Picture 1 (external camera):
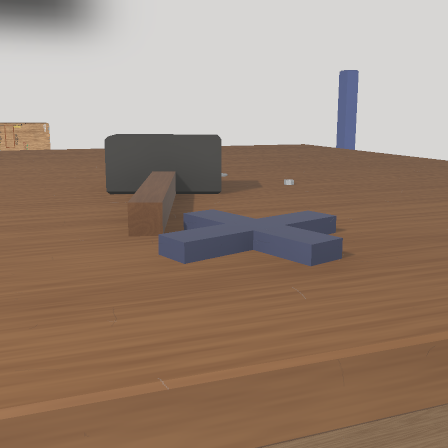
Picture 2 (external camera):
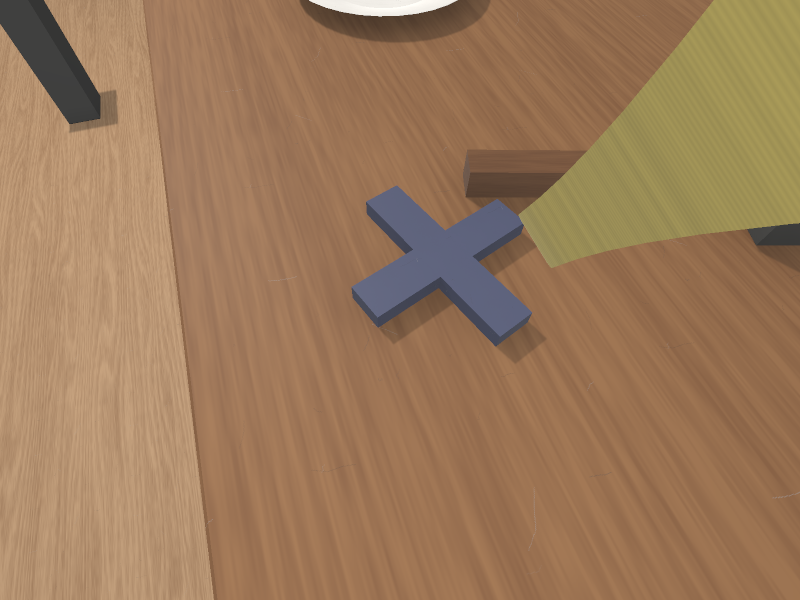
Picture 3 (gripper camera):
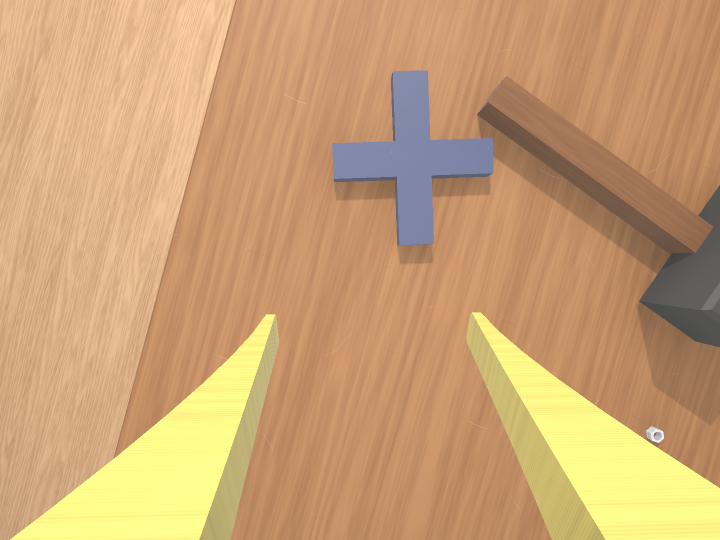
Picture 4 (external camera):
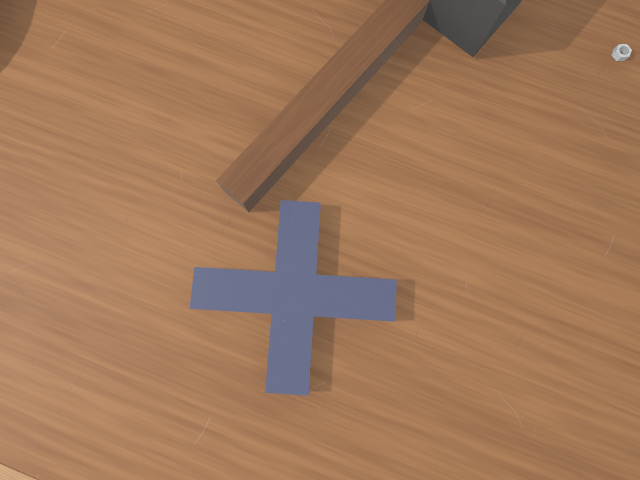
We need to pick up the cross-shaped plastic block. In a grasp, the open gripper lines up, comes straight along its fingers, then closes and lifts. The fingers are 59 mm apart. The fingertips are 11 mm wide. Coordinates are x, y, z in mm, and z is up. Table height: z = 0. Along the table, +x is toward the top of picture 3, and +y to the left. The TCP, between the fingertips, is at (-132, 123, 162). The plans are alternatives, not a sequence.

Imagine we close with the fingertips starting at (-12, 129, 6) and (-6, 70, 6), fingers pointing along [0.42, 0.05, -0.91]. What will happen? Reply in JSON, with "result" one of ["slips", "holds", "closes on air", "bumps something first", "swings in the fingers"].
{"result": "holds"}

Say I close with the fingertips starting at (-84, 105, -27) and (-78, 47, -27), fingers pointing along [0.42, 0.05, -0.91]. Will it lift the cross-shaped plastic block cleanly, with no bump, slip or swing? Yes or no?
No

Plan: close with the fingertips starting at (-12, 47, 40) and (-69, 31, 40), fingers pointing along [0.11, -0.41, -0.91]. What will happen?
The fingers miss it, and close on air.

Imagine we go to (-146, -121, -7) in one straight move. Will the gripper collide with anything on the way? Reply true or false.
true

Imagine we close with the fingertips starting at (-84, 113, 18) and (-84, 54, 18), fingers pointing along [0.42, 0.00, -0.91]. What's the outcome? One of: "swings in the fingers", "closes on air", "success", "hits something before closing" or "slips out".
closes on air

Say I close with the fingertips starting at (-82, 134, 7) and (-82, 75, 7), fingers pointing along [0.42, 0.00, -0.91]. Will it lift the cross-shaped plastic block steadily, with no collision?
No.
